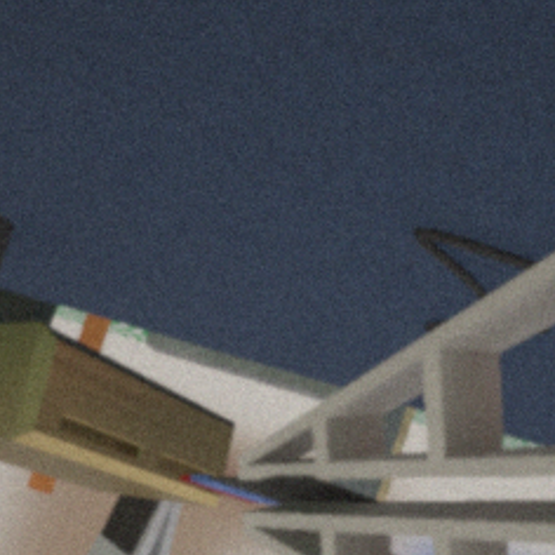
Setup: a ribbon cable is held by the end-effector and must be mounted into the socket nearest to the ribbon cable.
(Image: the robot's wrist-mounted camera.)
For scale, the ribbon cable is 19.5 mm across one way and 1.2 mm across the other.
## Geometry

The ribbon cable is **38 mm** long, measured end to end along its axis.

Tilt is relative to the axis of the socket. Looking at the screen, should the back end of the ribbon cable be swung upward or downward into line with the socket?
downward
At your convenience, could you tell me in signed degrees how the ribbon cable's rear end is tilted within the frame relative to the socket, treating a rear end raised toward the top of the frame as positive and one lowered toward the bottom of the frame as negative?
+4°
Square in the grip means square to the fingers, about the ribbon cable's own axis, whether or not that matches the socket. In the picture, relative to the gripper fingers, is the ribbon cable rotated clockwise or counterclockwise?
It's rotated clockwise.
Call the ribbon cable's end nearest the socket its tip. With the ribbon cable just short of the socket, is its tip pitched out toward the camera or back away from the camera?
Back away from the camera
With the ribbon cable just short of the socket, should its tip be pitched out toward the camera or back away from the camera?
Out toward the camera
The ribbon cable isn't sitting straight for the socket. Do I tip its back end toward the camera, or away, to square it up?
Away
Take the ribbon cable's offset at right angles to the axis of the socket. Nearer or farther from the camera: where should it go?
farther
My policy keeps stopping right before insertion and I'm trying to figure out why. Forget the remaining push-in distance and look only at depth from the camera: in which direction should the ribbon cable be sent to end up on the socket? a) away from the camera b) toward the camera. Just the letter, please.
a
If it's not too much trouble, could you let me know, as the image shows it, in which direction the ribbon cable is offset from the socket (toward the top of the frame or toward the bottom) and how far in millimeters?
Toward the bottom of the frame, 3.2 mm
